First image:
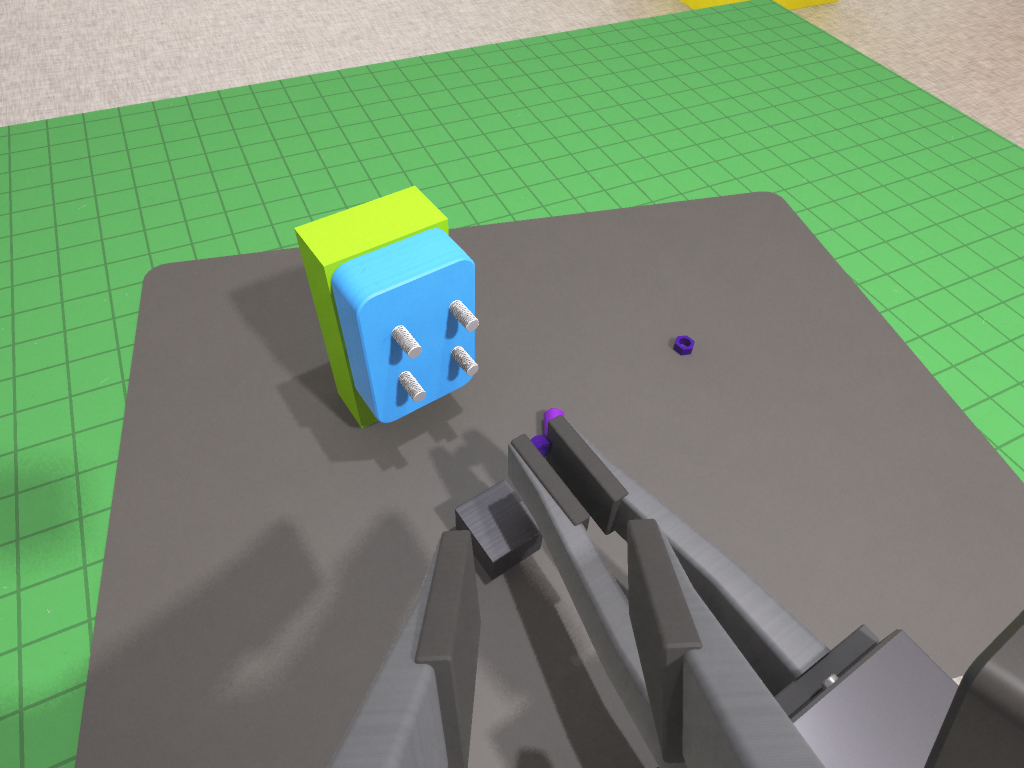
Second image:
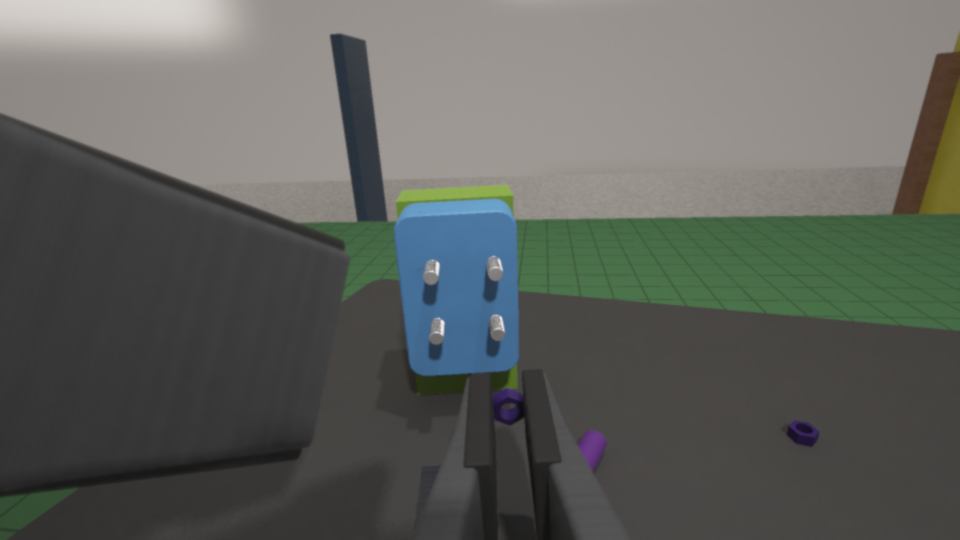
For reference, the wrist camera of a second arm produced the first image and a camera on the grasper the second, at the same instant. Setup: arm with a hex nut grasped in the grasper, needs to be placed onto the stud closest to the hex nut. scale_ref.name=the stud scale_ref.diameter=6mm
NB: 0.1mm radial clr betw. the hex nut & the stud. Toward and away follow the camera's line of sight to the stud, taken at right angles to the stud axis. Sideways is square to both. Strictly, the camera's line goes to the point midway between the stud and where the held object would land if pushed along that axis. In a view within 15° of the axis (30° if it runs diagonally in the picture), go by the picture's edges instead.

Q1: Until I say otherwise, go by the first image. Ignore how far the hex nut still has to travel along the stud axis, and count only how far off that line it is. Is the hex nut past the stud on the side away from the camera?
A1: Yes

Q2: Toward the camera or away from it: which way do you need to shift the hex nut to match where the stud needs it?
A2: Toward

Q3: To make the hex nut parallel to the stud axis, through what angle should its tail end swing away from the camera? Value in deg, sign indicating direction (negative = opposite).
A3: 0
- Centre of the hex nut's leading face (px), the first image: [533, 443]
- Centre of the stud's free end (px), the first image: [473, 370]
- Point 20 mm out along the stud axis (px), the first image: [500, 402]
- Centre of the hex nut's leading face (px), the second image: [507, 401]
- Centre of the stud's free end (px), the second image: [498, 335]
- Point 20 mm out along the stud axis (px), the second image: [502, 361]
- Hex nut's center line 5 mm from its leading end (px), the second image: [509, 411]
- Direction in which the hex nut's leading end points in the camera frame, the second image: [-0.04, -0.36, 0.93]
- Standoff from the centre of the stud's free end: 42.5 mm
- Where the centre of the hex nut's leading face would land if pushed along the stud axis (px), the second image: [498, 336]
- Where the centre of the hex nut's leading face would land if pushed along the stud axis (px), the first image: [472, 371]
